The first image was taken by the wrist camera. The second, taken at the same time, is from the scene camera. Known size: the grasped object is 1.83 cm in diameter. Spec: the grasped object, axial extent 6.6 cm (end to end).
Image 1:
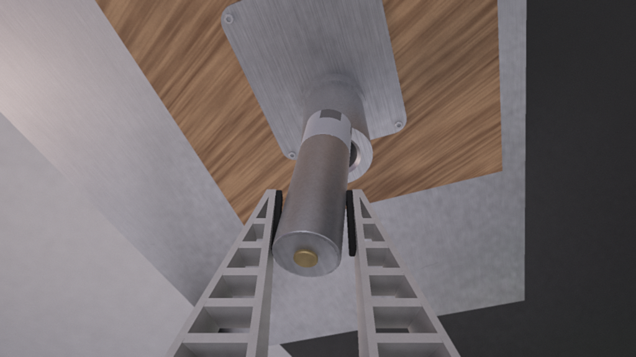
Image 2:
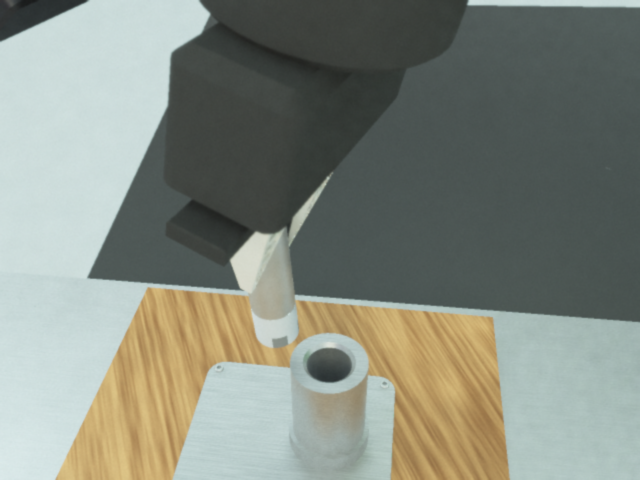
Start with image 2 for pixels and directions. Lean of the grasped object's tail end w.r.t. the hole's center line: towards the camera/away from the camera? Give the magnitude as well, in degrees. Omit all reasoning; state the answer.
Towards, 6°

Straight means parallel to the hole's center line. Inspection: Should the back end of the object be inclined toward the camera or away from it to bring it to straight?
The back end should be inclined 6° away from the camera.

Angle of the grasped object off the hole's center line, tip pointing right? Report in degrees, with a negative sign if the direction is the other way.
3

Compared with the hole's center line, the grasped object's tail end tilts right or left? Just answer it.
Left

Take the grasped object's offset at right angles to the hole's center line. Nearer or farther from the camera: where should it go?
nearer

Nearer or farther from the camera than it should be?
farther
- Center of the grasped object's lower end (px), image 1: (329, 129)
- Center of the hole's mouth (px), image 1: (336, 156)
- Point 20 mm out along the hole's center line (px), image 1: (338, 183)
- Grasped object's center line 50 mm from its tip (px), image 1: (313, 216)
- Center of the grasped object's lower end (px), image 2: (277, 330)
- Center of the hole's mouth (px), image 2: (329, 362)
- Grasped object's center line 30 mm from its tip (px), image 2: (270, 283)
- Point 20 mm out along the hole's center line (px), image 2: (329, 329)
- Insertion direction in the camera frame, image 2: [0.00, 0.78, 0.62]
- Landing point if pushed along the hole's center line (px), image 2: (278, 351)
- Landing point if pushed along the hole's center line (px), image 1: (328, 113)

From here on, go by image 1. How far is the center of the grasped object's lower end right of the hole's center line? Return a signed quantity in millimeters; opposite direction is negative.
-2.5

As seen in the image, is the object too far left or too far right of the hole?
Too far left

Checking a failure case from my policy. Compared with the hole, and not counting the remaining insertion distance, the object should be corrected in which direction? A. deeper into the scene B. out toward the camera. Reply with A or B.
A

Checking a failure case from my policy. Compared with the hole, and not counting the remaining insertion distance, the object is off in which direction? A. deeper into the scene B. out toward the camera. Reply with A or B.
B
